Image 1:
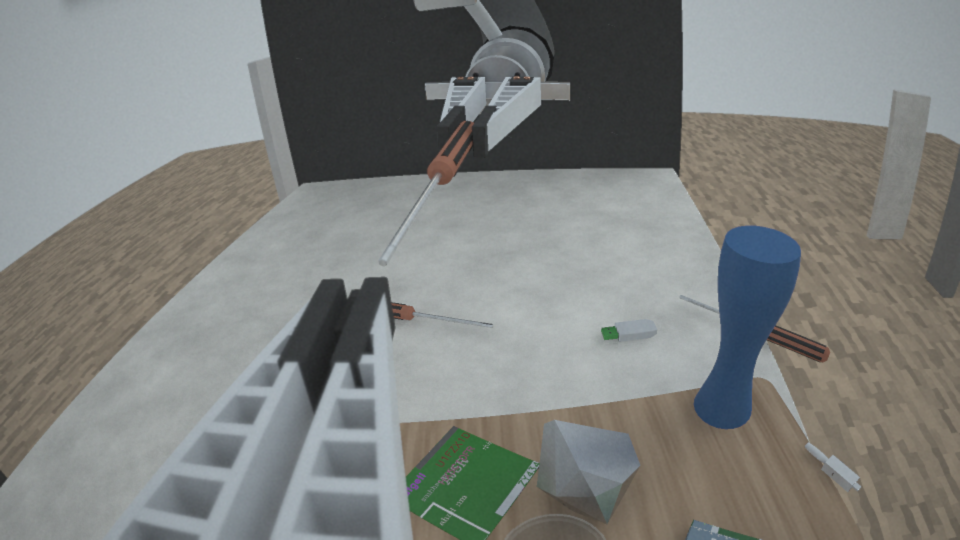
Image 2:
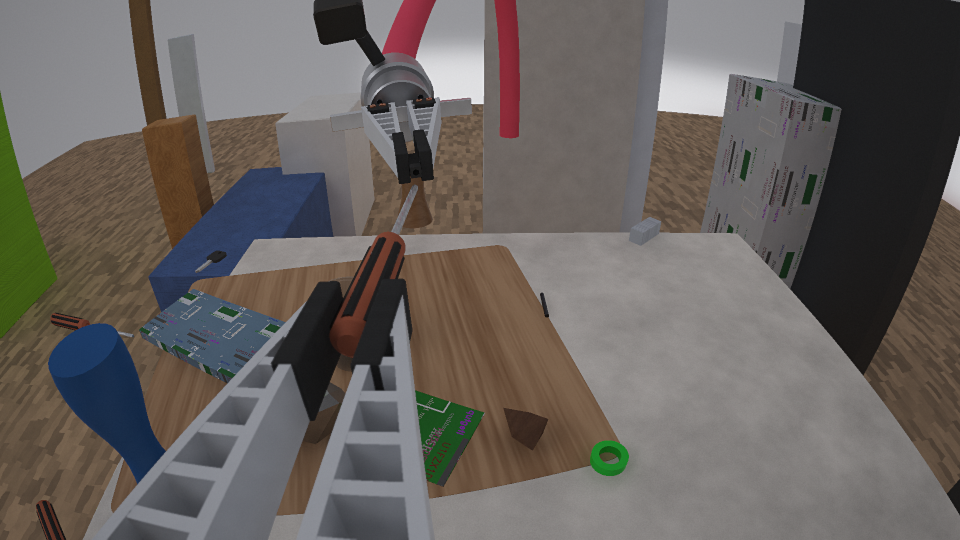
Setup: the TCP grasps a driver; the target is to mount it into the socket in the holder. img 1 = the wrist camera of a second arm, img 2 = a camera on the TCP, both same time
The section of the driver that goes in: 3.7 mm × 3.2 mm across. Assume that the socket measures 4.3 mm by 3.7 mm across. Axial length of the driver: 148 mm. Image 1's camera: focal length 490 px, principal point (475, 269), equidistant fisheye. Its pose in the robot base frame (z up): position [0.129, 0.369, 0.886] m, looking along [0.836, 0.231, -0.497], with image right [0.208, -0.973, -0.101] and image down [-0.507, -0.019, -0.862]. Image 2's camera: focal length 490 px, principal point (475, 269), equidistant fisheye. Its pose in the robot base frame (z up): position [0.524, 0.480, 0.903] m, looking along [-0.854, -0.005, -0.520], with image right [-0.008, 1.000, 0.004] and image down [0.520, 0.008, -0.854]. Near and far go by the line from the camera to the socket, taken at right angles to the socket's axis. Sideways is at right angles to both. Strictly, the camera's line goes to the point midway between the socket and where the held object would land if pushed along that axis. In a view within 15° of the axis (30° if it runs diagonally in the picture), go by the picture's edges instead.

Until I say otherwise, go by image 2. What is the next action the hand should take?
Swing the driver's rear end 11° right and 10° to the far side, pivoting on its tip. Move the driver 3 mm right and 1 mm to the far side. Then guide it straight in.
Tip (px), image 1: (382, 263)
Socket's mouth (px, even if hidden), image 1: (362, 298)
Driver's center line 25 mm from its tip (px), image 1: (404, 228)
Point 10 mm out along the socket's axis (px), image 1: (368, 283)
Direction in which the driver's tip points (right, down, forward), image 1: [-0.21, 0.57, -0.79]
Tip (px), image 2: (415, 187)
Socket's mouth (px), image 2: (416, 172)
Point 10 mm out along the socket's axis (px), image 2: (417, 179)
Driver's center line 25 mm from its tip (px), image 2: (408, 202)
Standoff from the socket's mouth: 24 mm
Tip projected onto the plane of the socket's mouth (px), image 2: (411, 171)
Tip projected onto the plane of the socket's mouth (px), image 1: (370, 295)
